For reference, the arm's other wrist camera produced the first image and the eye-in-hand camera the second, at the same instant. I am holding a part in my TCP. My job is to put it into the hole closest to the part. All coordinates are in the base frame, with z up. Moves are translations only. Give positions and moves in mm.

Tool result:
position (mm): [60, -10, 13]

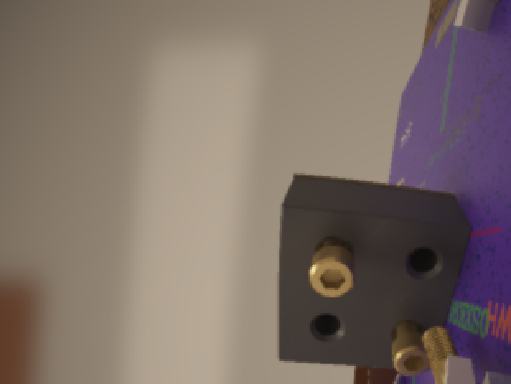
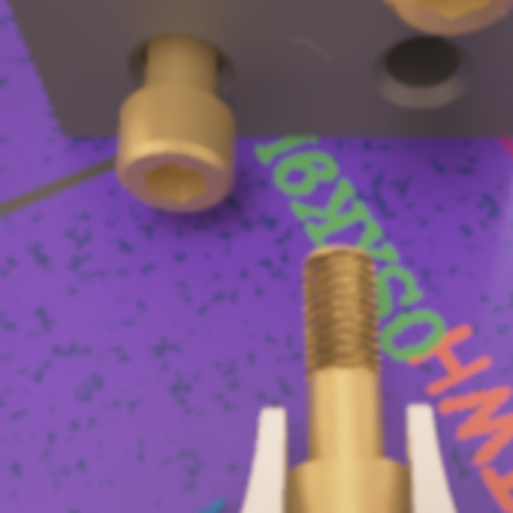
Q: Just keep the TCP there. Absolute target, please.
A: [60, -10, 13]
